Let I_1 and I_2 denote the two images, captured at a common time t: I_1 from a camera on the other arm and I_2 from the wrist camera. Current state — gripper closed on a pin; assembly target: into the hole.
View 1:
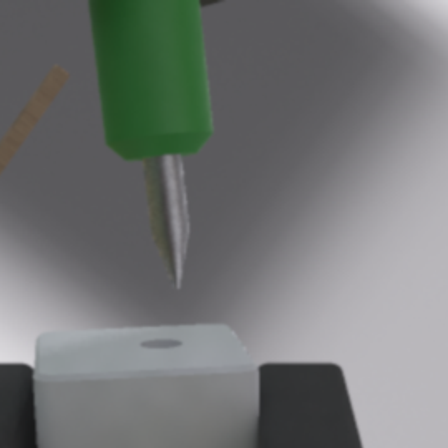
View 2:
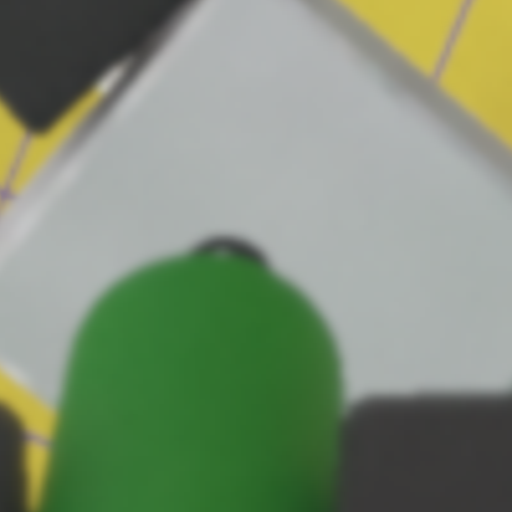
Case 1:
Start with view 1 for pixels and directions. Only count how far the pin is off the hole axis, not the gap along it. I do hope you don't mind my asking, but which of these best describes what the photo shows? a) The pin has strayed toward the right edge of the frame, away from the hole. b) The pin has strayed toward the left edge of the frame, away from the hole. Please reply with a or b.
a
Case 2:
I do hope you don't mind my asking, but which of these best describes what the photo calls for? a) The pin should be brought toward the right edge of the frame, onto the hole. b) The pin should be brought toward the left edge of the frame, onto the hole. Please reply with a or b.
b
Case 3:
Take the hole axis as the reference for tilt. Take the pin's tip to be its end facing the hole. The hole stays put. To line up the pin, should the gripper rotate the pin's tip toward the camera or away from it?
Rotate the tip 7° away from the camera.
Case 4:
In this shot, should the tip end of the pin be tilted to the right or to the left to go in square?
It should be tilted to the left.
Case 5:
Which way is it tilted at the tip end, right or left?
right
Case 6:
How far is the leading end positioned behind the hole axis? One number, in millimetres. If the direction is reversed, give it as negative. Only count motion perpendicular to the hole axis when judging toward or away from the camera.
-2
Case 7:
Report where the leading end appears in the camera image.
[176, 288]
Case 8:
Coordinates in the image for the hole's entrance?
[161, 343]
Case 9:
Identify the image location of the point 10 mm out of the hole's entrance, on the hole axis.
[158, 259]
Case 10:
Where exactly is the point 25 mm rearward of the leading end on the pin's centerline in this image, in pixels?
[150, 63]
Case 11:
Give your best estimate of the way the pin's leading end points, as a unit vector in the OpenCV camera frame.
[0.11, 0.98, 0.16]
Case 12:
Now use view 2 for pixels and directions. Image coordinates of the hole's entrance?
[225, 285]
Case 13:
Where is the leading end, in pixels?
[221, 256]
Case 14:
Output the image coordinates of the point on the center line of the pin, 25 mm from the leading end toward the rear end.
[196, 456]
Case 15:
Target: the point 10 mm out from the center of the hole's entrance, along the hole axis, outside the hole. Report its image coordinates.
[222, 327]
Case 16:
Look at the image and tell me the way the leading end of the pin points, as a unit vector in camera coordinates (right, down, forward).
[-0.01, -0.44, 0.90]
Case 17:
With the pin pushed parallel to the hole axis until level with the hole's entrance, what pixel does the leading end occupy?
[223, 229]
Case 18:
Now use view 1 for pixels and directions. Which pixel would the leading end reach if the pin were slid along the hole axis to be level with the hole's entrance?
[178, 346]
